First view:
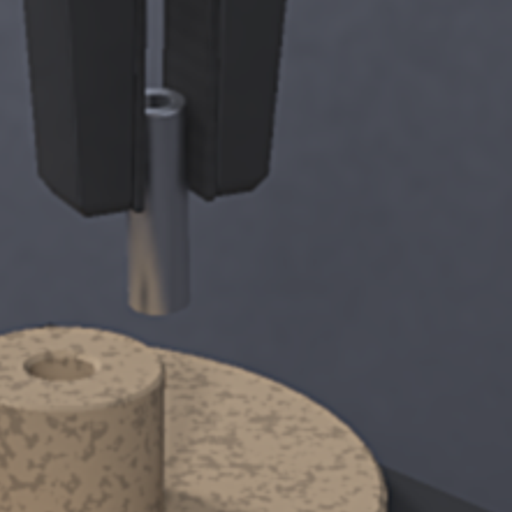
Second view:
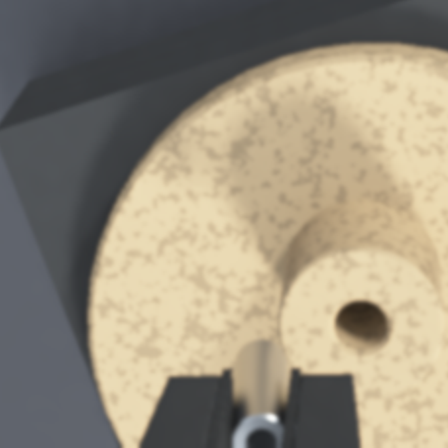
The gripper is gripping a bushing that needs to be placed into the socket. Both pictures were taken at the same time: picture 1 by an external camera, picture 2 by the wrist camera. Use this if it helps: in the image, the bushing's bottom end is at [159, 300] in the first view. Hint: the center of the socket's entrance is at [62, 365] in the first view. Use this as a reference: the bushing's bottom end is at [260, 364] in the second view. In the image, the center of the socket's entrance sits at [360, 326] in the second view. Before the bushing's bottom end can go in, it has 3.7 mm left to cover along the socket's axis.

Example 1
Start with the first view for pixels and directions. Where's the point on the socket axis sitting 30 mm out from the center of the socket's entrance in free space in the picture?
[61, 60]
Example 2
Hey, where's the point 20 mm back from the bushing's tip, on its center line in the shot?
[154, 110]
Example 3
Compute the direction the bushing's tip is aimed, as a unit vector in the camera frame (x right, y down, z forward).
[0.02, 0.88, 0.48]
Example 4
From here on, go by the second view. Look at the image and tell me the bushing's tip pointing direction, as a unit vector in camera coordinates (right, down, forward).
[-0.04, -0.12, 0.99]
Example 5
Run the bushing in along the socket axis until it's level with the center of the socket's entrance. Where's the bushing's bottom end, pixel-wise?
[263, 349]
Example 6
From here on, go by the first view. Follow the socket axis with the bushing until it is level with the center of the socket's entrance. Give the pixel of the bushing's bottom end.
[159, 335]
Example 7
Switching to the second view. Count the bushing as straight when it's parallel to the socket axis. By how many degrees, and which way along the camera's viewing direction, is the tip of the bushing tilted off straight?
6° away from the camera
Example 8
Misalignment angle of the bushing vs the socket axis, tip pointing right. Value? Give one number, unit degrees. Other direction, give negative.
-4
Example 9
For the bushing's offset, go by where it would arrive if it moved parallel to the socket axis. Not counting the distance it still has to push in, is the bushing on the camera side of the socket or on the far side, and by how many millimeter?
On the far side, 4 mm.
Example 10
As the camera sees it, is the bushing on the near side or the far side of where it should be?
the far side
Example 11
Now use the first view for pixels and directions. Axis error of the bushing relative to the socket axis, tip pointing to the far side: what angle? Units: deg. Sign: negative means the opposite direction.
6
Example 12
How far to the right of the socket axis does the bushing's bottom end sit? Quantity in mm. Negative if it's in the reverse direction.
9
